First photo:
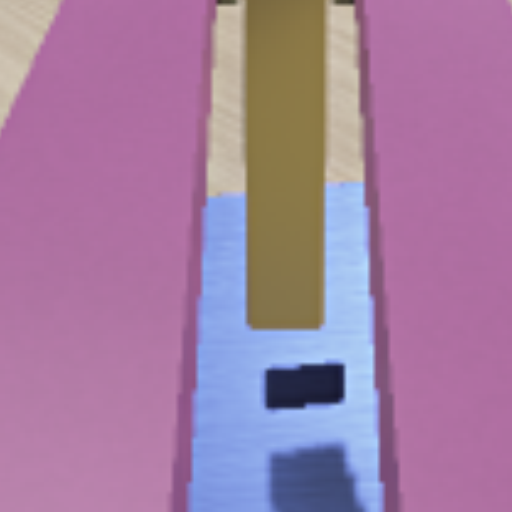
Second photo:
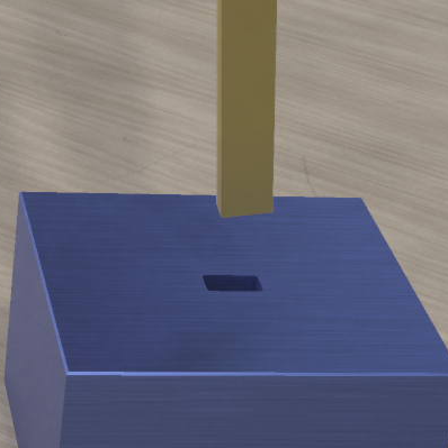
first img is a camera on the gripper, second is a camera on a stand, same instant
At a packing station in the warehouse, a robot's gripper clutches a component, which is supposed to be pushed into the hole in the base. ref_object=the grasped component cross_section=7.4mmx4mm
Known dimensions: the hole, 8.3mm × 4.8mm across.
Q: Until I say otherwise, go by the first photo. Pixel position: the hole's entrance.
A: [304, 386]

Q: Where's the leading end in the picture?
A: [285, 312]

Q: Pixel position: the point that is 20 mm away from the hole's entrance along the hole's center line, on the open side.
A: [276, 262]

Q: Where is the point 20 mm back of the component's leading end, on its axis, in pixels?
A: [285, 157]

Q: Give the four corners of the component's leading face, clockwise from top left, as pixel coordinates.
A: [248, 296], [323, 296], [323, 328], [247, 328]

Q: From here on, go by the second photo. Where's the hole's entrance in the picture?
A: [232, 283]

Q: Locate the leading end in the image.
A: [244, 207]

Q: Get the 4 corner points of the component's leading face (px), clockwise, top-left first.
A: [216, 202], [267, 197], [273, 212], [221, 218]

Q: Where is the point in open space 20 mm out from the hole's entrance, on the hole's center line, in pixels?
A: [250, 157]

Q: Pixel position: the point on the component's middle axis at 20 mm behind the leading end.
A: [245, 85]

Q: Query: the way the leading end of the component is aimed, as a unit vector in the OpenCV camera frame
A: [0.03, 0.80, 0.61]

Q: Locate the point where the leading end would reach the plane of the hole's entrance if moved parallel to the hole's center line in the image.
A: [233, 283]

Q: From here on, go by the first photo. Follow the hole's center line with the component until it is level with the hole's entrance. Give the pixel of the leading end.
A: [302, 386]

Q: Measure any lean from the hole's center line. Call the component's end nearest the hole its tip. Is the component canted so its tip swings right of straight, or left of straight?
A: Left

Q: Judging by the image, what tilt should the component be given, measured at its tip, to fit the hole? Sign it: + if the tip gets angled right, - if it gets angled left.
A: 9°

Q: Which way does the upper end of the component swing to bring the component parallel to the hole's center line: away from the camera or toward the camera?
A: Toward
